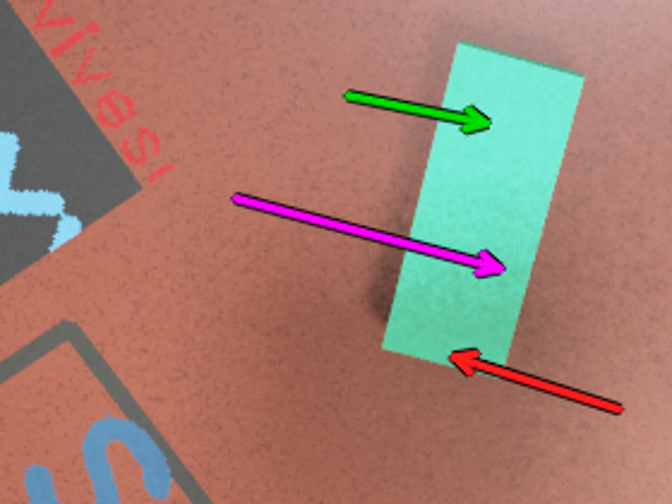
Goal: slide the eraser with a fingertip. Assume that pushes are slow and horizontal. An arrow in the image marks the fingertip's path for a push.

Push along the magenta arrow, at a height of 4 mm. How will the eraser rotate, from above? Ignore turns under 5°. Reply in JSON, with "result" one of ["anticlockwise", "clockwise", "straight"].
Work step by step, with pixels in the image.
The push goes from (236, 198) to (499, 268).
In the image, it goes mostly right.
The center of mass is at (481, 211).
The push's line passes below the center of mass.
Pushing right, below the center of mass, turns it counterclockwise.
Answer: {"result": "anticlockwise"}
